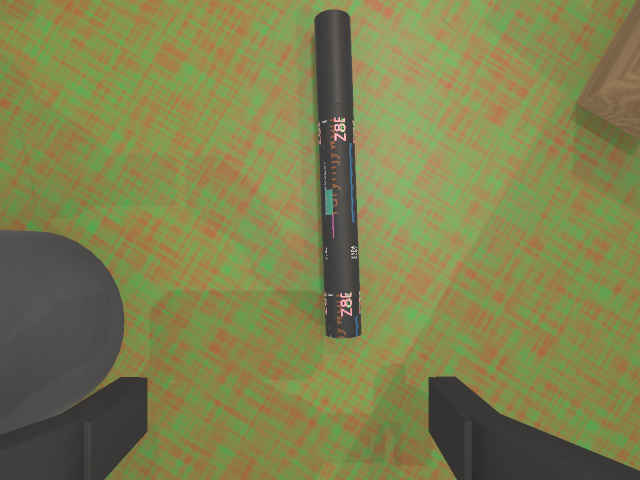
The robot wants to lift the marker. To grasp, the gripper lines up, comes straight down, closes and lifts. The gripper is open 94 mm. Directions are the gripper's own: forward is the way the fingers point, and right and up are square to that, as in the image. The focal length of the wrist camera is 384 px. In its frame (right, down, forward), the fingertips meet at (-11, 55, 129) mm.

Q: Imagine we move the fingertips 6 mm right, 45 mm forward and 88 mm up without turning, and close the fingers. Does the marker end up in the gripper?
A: Yes.

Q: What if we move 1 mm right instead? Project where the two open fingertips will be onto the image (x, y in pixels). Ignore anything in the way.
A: (151, 404) and (431, 403)
